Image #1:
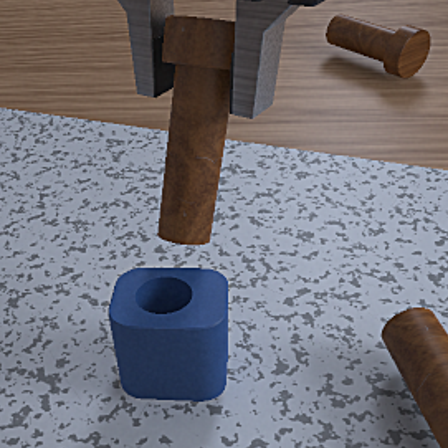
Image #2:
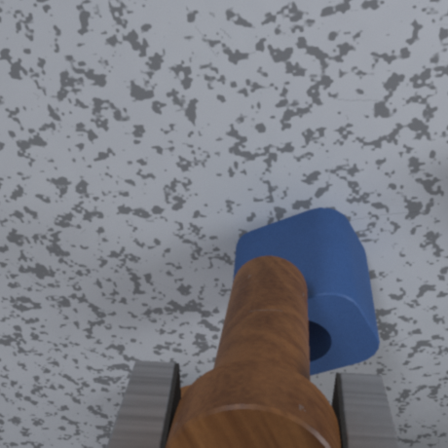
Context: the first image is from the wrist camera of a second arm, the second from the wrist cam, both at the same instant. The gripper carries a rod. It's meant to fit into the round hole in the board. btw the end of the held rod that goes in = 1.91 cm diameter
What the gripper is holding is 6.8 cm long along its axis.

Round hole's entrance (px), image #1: (163, 294)
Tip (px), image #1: (183, 237)
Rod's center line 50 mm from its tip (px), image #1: (203, 85)
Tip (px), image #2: (269, 290)
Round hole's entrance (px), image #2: (297, 341)
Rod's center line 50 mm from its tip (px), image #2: (257, 413)
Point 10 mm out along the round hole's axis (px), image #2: (298, 371)
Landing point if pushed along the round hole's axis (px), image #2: (269, 277)
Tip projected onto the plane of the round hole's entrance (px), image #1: (184, 248)

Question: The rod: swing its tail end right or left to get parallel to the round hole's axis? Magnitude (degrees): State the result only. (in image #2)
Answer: Right, 1 degree

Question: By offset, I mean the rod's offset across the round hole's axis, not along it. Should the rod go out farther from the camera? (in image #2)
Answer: Yes

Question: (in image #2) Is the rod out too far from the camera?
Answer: No

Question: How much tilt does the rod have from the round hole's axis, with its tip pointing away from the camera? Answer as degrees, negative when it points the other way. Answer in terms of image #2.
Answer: 22

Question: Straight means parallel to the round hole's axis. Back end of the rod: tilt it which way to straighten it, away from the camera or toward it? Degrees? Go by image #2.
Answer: Away from the camera, 22°

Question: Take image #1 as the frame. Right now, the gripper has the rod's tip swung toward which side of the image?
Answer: Left

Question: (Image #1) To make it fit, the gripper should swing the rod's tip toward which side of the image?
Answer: Right
